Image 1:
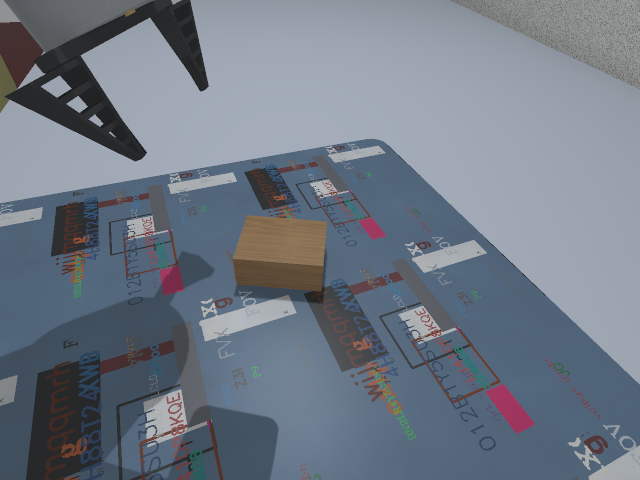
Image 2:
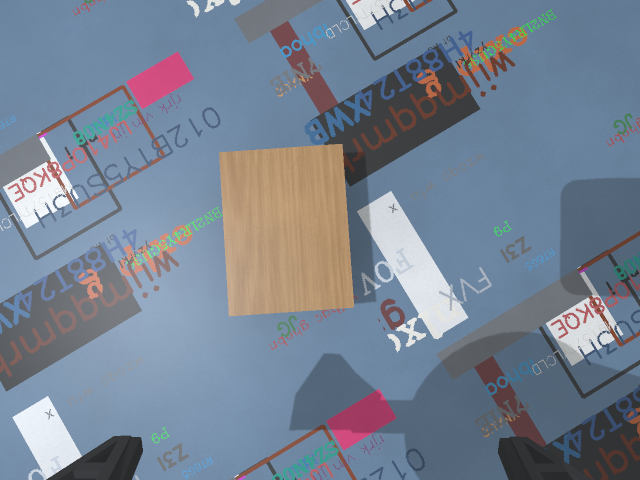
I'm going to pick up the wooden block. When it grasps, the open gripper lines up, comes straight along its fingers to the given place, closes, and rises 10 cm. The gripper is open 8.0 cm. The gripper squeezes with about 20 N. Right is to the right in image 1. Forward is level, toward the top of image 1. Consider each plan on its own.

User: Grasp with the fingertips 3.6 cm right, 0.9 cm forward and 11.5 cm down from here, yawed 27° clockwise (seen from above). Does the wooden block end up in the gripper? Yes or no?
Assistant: No

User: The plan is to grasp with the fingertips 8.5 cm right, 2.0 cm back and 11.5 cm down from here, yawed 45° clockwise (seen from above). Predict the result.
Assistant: It slips out as the fingers close.

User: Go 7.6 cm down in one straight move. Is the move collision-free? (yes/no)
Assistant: yes
